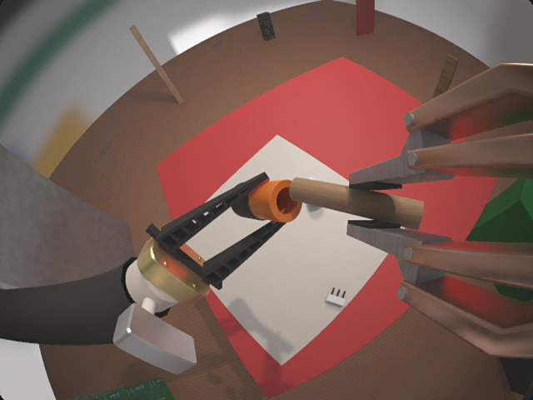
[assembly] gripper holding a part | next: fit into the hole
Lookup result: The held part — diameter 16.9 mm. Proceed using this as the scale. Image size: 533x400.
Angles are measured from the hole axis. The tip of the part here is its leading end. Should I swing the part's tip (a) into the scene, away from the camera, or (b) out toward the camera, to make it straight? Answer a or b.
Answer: a

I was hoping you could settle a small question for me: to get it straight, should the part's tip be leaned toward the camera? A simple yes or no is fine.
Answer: No

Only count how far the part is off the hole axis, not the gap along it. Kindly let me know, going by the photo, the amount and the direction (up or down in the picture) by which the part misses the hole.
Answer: Up, 8.9 mm

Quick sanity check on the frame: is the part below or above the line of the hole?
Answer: Above

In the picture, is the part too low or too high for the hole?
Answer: It's too high in the picture.

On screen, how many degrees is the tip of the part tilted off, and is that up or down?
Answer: 11°, up

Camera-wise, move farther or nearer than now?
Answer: Nearer

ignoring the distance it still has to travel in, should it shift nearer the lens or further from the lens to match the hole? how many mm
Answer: nearer the lens, 4.6 mm
